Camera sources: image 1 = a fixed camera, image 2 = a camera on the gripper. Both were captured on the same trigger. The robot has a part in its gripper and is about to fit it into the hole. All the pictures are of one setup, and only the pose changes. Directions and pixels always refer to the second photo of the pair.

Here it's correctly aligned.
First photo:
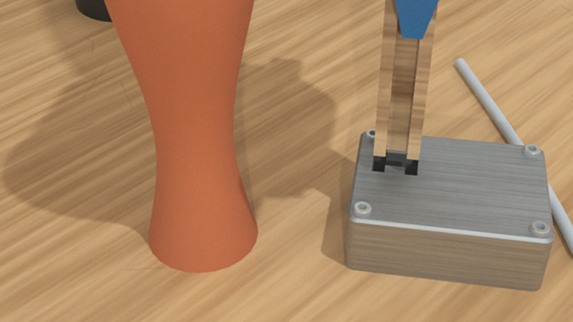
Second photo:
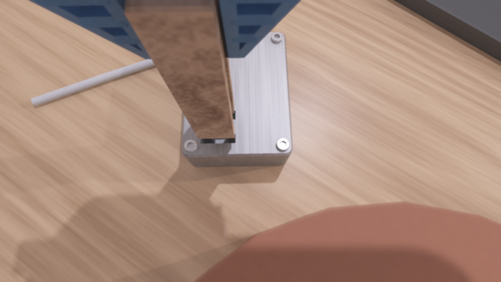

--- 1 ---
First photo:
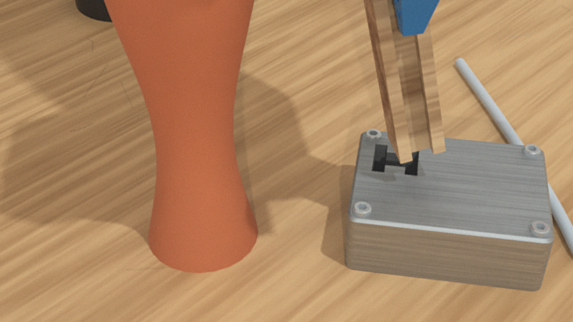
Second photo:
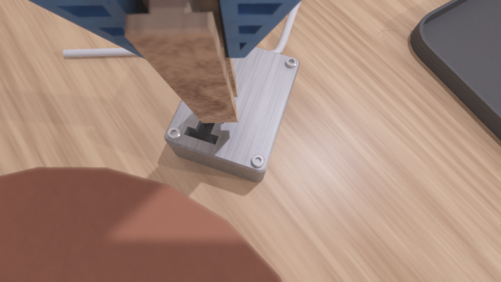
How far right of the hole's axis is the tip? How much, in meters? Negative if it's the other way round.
0.0099

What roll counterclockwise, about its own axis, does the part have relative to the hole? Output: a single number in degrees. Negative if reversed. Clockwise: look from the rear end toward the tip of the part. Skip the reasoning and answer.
20

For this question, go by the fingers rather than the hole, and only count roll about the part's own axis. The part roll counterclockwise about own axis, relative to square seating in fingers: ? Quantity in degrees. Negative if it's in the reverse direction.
0

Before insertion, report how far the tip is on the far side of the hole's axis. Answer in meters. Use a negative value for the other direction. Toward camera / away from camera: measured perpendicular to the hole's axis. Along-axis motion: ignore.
0.0025

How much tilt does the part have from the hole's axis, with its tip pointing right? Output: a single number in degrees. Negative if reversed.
5

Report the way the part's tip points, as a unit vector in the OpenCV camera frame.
[0.02, 0.15, 0.99]
